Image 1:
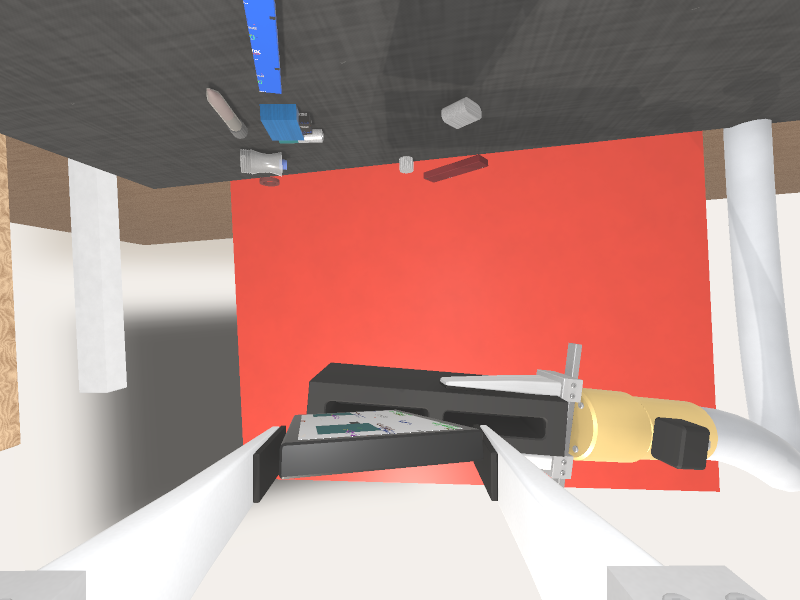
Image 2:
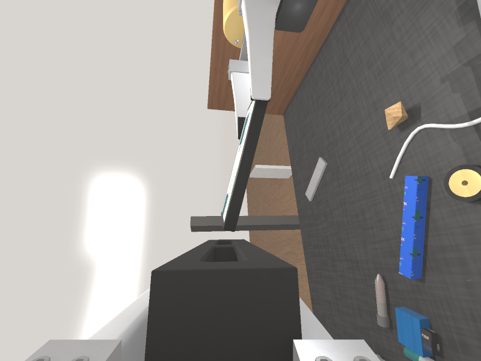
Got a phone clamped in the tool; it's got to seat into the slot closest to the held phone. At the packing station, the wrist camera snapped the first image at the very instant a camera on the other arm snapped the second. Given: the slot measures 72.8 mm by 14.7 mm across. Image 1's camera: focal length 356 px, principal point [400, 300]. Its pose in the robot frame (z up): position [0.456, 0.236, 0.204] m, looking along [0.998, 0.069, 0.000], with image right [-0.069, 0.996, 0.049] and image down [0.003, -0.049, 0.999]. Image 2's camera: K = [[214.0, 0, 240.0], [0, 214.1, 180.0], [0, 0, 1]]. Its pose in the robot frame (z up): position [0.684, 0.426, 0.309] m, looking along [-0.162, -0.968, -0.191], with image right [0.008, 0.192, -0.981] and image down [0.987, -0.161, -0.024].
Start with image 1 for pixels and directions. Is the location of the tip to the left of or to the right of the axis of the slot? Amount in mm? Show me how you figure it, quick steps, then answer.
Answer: Tip at [347, 420], slot at [376, 415]
Gap along the axis ≈ 17.5 mm
Pushed straight in, it lands at [351, 412]
Its miss has a component of 25.4 px left
Scale that way ≈ 1.42 px/mm
Offset = 25.4 / 1.42 = 17.9 mm
=> 17.9 mm left

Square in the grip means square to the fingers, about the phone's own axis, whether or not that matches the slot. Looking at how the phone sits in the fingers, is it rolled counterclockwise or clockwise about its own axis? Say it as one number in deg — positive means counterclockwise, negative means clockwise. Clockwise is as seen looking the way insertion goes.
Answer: 2

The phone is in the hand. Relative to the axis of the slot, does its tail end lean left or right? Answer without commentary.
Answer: right

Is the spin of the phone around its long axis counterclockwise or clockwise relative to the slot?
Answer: counterclockwise

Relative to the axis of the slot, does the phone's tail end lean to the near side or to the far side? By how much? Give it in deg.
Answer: 17 degrees to the near side

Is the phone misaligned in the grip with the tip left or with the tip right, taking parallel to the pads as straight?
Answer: left

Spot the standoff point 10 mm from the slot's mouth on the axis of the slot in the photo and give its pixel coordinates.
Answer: [375, 420]

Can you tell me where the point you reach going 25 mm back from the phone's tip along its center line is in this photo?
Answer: [352, 423]

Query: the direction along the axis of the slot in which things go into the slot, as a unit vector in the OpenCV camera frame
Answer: [0.00, 0.01, 1.00]

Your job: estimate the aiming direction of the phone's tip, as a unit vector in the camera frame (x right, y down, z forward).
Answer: [-0.25, 0.23, 0.94]

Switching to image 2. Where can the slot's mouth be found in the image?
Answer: [225, 241]

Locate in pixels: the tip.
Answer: [226, 222]

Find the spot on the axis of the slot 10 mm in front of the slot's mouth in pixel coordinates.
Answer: [225, 230]

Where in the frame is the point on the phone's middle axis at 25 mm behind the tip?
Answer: [233, 197]

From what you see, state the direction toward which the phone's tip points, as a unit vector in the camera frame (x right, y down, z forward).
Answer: [-0.25, 0.97, -0.01]

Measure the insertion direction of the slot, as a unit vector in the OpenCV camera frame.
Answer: [0.01, 0.97, -0.23]

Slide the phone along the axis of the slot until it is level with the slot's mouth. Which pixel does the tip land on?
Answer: [226, 240]

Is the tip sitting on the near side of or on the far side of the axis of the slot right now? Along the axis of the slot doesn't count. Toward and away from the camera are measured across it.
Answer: far side

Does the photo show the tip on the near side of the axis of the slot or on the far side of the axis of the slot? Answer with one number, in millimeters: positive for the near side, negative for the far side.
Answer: -18.2
